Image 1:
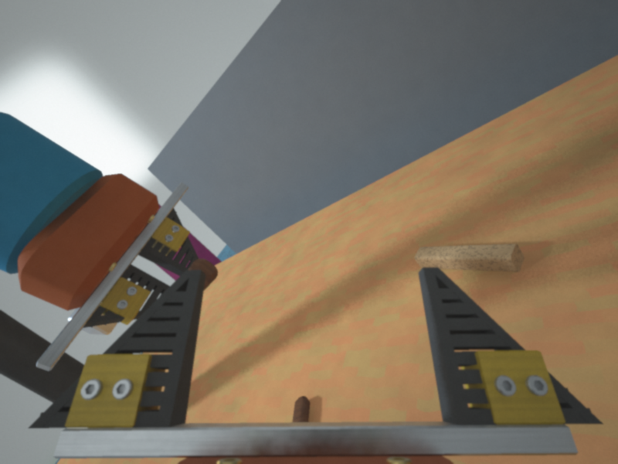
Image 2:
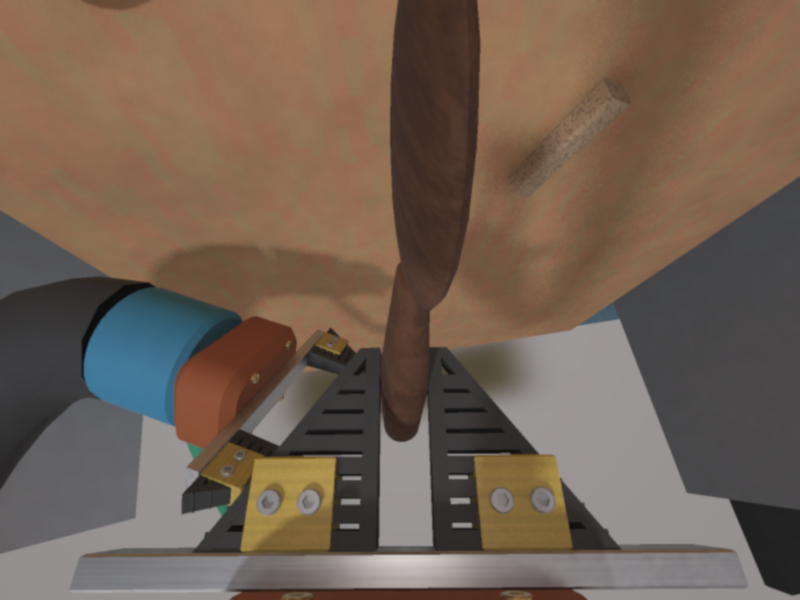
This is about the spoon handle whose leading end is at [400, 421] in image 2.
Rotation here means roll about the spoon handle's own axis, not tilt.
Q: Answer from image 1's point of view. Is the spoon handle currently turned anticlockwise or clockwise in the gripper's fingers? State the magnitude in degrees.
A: 9° clockwise
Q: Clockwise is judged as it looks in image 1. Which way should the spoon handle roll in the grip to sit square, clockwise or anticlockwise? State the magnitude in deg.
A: 9° anticlockwise
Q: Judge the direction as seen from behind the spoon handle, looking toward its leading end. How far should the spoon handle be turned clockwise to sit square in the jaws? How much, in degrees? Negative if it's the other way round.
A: 9
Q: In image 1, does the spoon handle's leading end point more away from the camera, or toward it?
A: toward
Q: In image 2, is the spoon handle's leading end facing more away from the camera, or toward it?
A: away
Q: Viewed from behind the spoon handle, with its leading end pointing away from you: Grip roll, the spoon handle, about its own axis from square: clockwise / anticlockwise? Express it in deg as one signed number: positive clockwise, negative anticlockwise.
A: -9
